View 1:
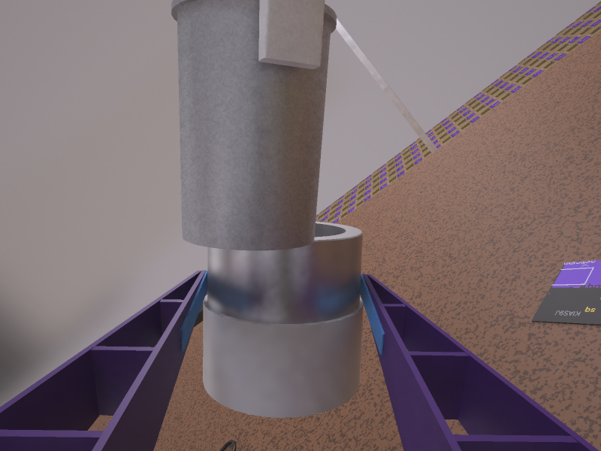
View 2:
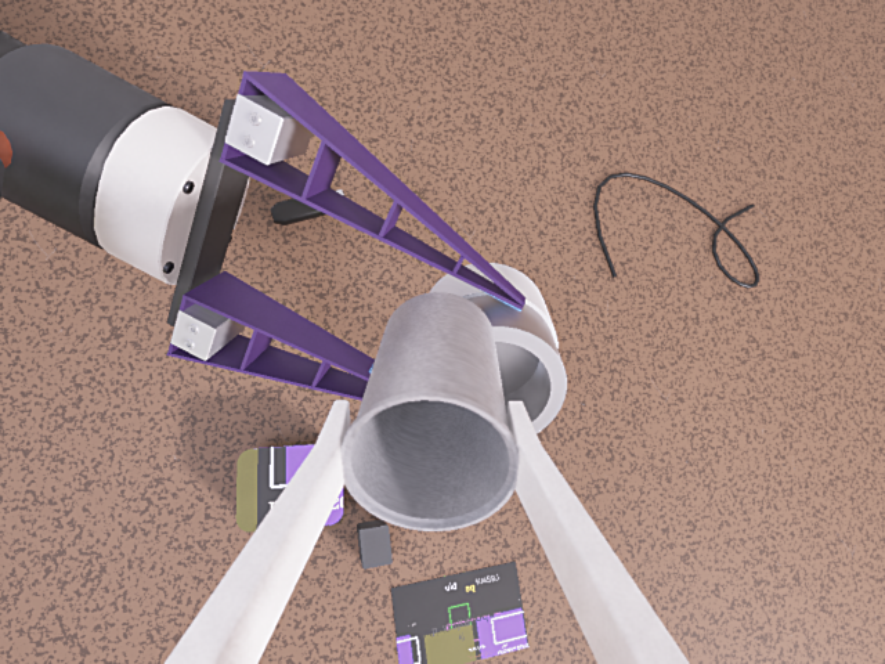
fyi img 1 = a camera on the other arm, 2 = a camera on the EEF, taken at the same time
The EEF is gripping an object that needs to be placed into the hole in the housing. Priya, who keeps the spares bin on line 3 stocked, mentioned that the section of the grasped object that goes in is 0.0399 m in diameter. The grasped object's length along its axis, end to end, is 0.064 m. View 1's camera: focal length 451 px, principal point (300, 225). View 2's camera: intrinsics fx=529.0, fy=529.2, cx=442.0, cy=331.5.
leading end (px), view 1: (249, 237)
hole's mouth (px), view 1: (285, 228)
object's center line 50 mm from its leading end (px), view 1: (254, 67)
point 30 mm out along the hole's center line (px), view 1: (287, 146)
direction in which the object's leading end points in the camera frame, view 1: [-0.05, 0.99, 0.15]
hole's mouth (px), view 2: (493, 391)
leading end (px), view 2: (439, 342)
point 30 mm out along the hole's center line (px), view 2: (500, 444)
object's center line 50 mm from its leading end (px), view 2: (432, 433)
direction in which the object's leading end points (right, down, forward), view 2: [0.03, -0.49, 0.87]
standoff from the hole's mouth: 0.8 mm
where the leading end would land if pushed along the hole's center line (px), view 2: (439, 341)
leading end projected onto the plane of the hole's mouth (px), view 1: (249, 239)

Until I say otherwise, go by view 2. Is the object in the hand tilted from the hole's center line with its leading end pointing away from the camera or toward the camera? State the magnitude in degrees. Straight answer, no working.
0°

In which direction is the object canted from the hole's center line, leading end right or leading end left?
right

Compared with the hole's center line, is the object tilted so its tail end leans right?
no

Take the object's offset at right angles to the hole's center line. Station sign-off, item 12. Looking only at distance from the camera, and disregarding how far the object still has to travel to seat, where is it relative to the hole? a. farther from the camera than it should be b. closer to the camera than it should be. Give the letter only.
b

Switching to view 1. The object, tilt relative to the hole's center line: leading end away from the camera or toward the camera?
away
